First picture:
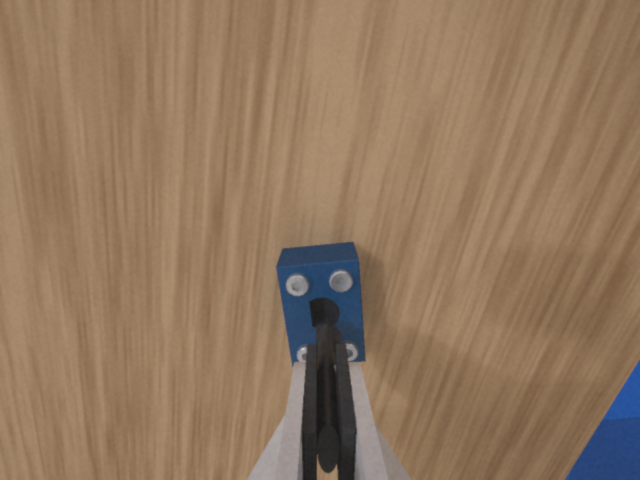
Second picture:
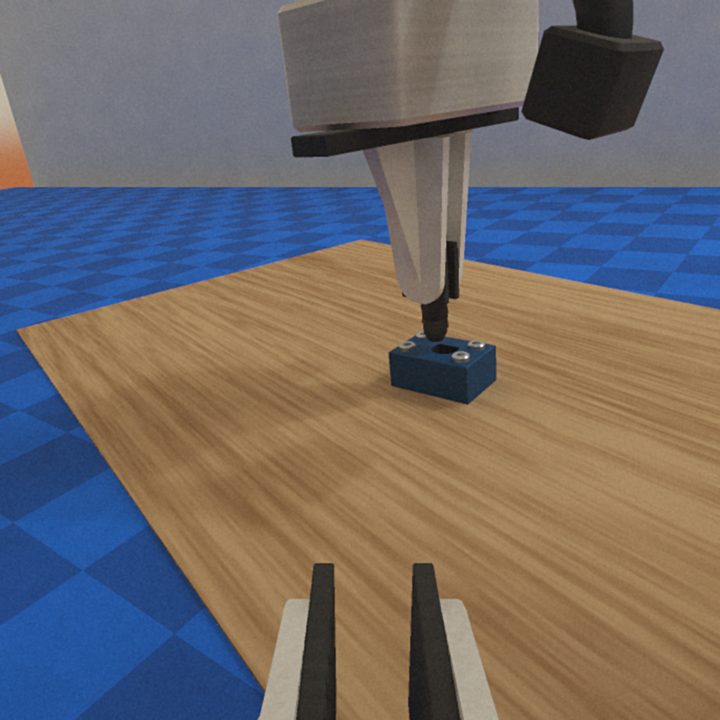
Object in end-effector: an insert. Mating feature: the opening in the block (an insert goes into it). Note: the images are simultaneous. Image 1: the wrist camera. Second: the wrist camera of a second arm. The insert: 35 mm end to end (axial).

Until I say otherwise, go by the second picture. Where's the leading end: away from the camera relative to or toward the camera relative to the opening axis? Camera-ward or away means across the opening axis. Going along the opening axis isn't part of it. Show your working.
The second picture: leading end at (435, 339), opening at (445, 348)
The first picture: leading end at (325, 331), opening at (321, 313)
Let g be the gap along the axis, d the offset away from the second picture's camera, and s the offset to the right in the second picture
s ≈ -3.4 mm
In the second picture it looks 3.8 mm out along the axis: 0.92 g + 0.39 d = 3.8
In the first picture it looks 0.9 mm across the axis (right is positive): -0.79 d - 0.61 s = 0.9
Solving: g = 3.5 mm, d = 1.5 mm
=> Away

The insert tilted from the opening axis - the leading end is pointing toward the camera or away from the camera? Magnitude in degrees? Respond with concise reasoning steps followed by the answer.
If it were straight, the insert would be seen about 68° from end-on
It's seen about 68° from end-on
Its rear end leans 68 - 68 = 0°
=> 0°
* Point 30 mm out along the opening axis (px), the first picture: (322, 396)
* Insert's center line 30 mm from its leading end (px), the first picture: (327, 426)
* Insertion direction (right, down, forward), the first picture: [0.00, -0.32, 0.95]
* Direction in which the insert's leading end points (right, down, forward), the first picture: [0.00, -0.32, 0.95]
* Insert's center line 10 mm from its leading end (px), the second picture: (434, 315)
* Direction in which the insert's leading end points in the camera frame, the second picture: [0.10, 0.92, 0.39]
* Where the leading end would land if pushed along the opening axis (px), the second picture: (436, 347)
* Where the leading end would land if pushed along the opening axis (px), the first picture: (324, 324)
